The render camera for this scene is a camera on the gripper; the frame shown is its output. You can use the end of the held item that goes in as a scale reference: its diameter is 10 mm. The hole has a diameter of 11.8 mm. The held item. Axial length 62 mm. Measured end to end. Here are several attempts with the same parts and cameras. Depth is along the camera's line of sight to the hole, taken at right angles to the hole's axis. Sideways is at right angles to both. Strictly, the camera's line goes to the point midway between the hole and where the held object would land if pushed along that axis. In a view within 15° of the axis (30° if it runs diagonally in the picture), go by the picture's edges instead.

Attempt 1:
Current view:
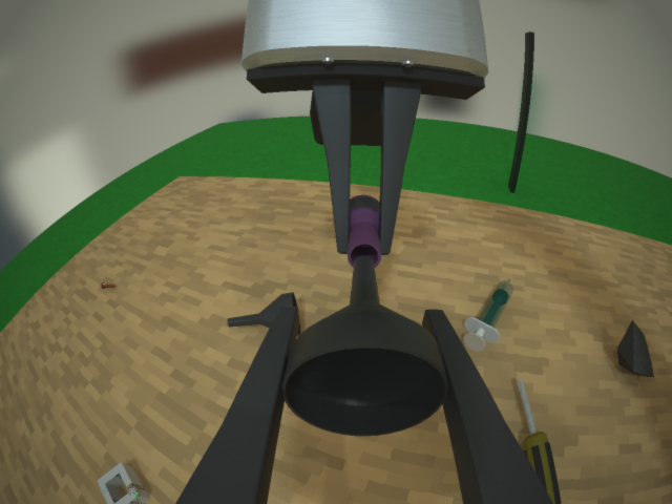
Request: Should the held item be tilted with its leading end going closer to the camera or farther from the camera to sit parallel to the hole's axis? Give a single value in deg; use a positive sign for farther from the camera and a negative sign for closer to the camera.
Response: 0
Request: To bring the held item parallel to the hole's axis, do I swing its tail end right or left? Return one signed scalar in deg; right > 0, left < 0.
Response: 0

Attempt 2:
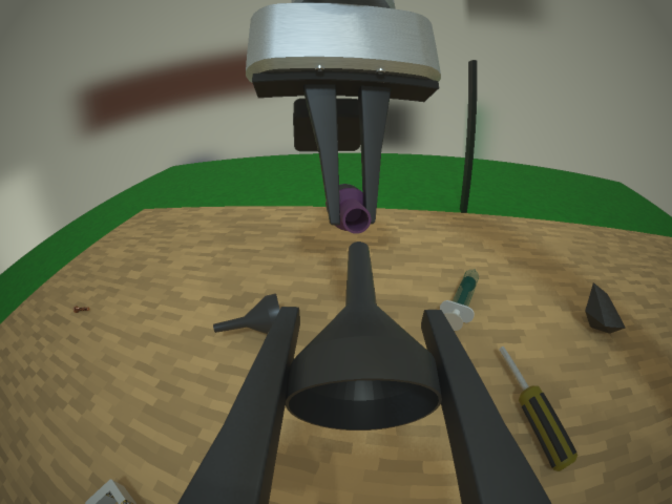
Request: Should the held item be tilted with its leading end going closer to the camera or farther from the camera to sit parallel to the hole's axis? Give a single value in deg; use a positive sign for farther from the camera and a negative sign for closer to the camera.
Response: +14
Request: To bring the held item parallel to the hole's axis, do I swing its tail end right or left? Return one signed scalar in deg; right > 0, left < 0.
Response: +16

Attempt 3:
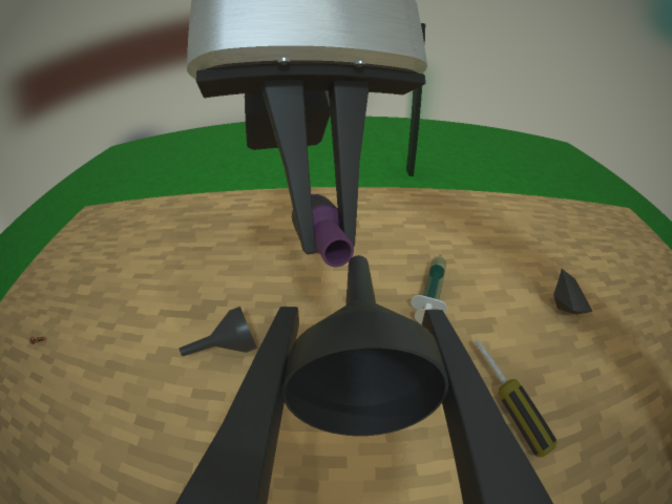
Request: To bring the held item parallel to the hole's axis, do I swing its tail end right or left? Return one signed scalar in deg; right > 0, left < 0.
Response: +16

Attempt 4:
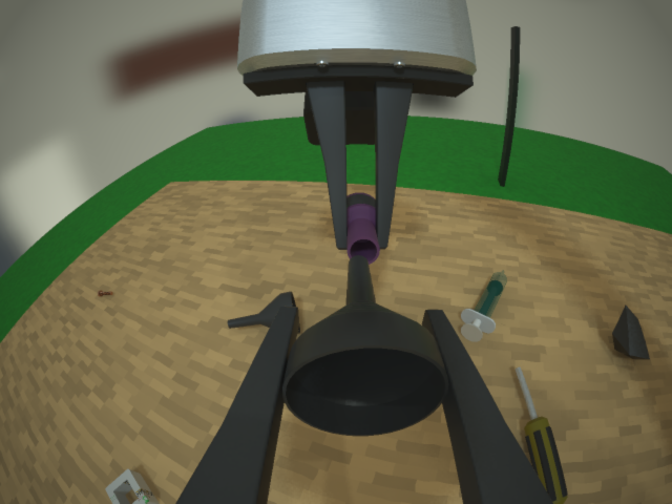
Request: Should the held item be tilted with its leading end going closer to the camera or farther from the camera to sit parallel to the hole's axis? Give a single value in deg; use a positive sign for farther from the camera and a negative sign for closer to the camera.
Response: 0
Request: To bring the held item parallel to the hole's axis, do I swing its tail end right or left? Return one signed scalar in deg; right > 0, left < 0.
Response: 0

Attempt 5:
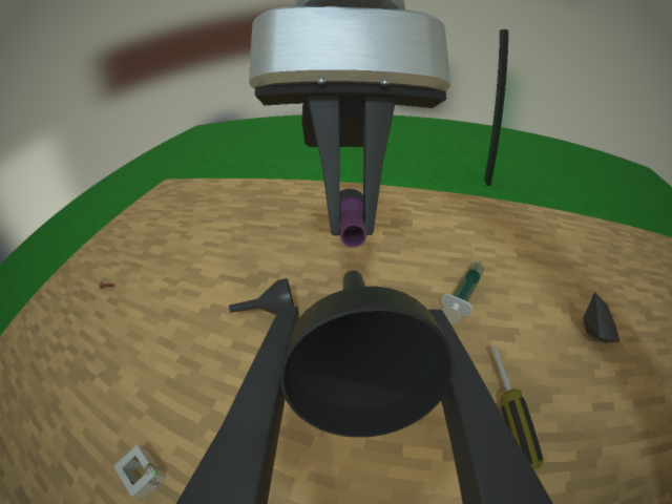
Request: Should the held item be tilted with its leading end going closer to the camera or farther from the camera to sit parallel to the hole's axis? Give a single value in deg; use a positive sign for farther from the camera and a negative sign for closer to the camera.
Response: -12
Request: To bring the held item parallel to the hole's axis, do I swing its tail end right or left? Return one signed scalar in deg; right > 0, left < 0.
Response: -2

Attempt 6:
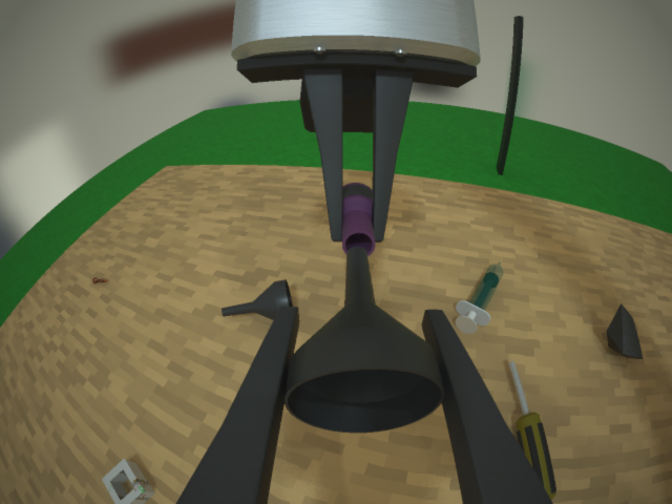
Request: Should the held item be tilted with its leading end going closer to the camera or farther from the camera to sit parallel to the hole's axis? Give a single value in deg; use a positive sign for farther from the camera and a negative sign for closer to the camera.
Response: +4
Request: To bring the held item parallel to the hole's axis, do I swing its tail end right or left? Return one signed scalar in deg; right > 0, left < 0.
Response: 0
